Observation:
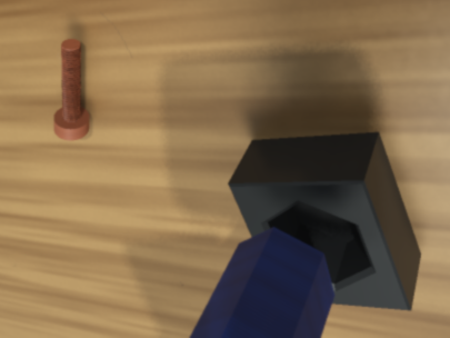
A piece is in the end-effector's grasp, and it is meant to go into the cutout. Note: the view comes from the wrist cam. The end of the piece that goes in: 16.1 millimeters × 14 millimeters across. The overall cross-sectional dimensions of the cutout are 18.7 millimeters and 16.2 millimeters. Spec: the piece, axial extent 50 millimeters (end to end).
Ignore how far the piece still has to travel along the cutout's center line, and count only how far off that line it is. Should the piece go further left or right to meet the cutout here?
right

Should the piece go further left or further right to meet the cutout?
right

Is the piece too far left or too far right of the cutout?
left

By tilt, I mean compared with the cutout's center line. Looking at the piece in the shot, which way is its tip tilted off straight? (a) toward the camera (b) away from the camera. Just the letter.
b

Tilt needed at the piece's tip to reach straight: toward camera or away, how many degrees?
Toward, 2°

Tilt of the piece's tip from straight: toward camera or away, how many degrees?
Away, 2°

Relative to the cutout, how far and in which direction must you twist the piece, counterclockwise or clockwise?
Twist it 6° counterclockwise.

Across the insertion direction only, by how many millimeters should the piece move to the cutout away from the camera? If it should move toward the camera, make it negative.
+6.3 mm

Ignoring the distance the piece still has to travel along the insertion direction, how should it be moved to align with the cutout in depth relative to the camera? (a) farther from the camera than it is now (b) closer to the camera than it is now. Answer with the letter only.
a

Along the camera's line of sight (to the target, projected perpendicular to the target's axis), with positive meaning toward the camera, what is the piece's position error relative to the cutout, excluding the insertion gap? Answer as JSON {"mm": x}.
{"mm": 6.3}
